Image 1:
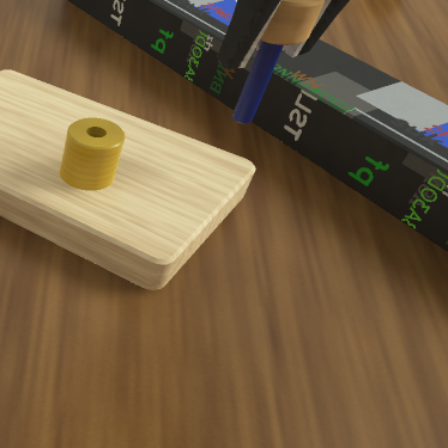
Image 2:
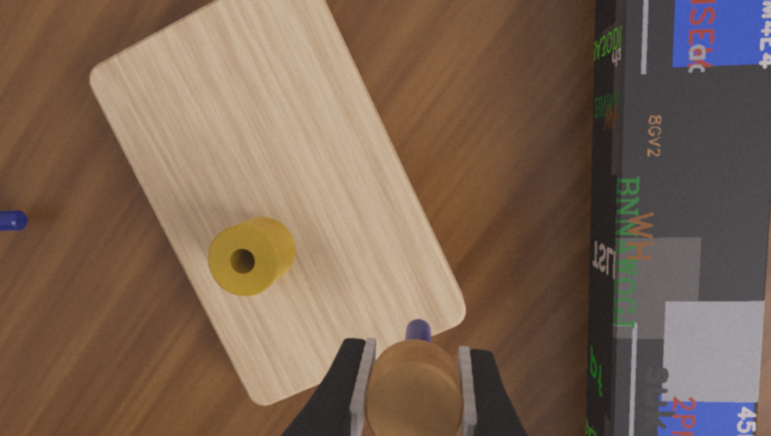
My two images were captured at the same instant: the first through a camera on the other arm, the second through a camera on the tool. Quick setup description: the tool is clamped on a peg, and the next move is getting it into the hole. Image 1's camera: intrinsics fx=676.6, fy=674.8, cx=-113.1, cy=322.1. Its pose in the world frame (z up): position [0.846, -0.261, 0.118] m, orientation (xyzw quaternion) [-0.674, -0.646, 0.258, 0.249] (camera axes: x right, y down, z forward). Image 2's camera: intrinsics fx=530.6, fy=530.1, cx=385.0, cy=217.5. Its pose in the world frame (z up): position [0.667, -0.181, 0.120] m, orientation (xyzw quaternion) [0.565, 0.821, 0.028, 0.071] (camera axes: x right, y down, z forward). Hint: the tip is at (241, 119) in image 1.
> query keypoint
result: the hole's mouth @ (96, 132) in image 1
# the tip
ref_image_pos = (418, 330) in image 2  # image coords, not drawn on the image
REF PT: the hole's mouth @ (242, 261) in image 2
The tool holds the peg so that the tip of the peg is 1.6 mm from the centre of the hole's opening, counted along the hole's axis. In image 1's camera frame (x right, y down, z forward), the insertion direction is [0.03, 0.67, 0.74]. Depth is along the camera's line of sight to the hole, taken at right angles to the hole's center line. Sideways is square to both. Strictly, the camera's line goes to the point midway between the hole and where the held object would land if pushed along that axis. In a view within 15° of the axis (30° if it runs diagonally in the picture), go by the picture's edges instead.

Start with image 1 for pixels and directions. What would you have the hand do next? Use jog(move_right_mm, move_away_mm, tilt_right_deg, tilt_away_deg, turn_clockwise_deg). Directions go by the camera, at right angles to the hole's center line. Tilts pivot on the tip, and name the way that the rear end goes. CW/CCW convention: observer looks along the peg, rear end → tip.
jog(-32.0, -16.3, 0, 0, 0)
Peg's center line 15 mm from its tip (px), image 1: (265, 62)
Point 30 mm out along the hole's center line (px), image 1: (124, 10)
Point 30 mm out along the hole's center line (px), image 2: (164, 306)
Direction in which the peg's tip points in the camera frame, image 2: [0.08, -0.13, 0.99]
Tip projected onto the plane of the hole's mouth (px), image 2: (418, 327)
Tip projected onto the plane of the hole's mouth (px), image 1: (239, 125)
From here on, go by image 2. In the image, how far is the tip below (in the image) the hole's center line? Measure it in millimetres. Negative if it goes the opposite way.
12.2
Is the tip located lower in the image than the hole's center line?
Yes
